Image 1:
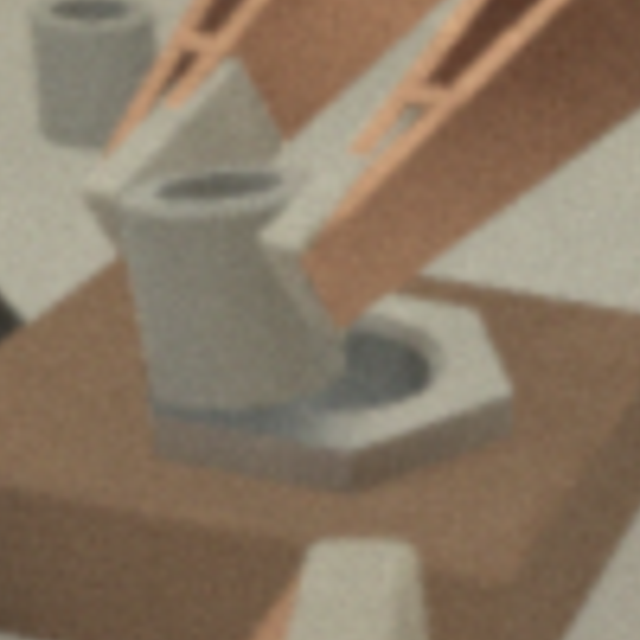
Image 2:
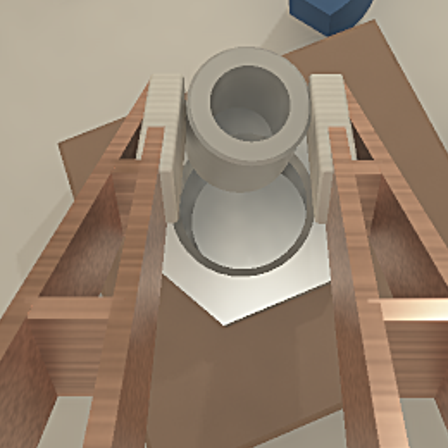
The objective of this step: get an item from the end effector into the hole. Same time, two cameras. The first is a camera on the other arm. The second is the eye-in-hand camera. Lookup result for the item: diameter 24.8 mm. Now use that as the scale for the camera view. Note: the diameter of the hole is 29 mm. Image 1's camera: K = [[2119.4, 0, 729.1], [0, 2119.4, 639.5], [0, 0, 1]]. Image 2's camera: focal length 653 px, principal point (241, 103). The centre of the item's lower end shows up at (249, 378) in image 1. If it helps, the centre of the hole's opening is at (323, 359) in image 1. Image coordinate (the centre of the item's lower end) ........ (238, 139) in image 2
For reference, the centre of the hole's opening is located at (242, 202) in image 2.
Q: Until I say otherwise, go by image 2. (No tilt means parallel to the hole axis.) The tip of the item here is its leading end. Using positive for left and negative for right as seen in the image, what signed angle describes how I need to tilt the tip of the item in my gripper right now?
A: -9.3°

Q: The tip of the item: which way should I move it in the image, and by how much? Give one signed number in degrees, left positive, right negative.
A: -9.3°

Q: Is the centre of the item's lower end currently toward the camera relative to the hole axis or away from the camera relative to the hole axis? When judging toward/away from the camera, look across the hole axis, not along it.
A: away

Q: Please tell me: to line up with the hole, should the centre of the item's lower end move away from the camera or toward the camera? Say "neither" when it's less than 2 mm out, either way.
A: toward

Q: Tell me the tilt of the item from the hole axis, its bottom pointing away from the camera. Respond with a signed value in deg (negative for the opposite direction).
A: +4.7

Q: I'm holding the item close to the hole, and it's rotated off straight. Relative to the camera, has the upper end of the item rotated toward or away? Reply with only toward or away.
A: toward
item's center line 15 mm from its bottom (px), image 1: (231, 264)
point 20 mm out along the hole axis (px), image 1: (319, 218)
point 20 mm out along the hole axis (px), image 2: (234, 178)
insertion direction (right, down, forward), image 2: [0.08, 0.37, 0.93]
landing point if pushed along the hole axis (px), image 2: (239, 142)
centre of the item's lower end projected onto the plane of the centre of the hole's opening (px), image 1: (250, 394)

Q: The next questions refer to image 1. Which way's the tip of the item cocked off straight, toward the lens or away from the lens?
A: Toward

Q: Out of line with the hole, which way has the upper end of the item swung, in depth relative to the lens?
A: Away from the lens
